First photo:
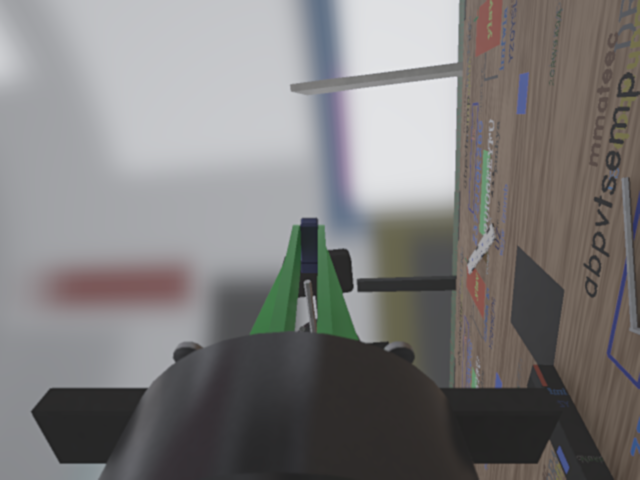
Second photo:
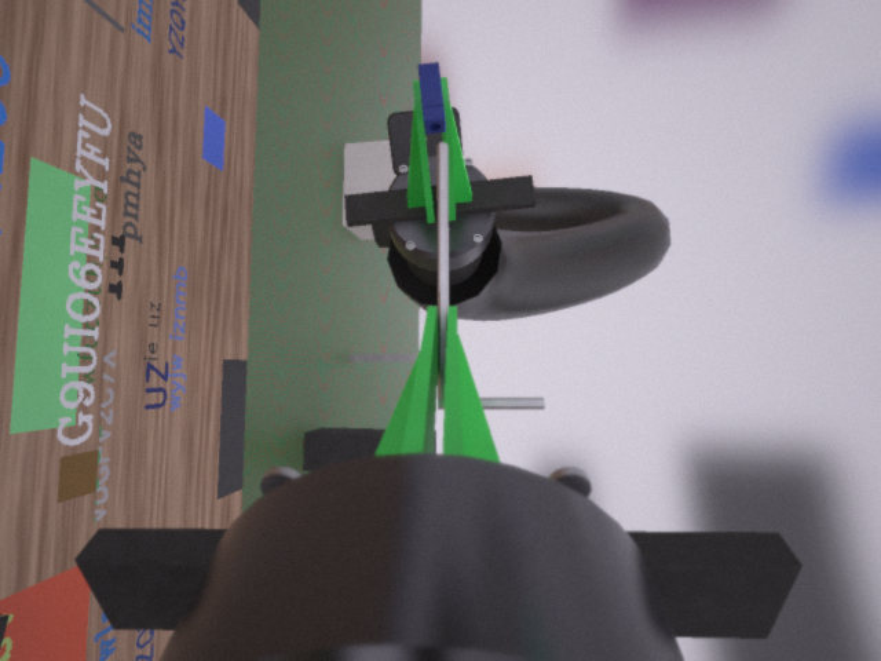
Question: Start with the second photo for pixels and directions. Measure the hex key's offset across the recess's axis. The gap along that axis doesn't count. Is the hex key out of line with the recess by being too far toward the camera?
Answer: Yes
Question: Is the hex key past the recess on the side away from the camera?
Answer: No
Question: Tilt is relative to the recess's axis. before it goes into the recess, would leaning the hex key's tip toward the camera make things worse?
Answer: yes
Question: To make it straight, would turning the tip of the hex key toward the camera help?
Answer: No
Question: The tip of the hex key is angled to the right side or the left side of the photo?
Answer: It is angled to the right side.
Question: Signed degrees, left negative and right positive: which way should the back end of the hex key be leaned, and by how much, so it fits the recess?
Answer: +6°
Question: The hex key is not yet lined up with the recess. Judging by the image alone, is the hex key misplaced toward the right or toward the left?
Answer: Toward the right
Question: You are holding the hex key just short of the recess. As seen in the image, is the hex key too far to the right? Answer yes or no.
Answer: Yes
